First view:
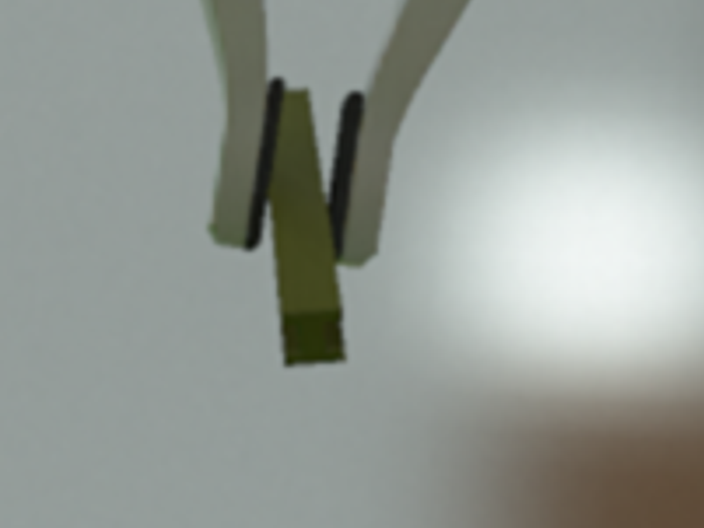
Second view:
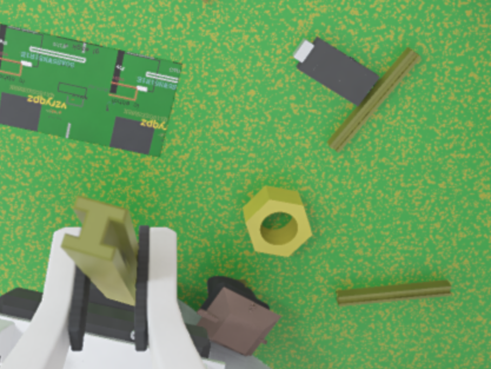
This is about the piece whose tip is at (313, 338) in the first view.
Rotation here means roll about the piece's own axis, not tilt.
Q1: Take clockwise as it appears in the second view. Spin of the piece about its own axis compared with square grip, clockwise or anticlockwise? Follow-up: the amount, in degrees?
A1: clockwise, 16 degrees
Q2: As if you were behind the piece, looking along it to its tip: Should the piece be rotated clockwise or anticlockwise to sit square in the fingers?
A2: anticlockwise
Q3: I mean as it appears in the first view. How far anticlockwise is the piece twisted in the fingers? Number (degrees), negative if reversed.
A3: 16
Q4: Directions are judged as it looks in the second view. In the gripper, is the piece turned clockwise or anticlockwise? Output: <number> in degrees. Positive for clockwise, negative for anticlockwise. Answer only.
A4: 16
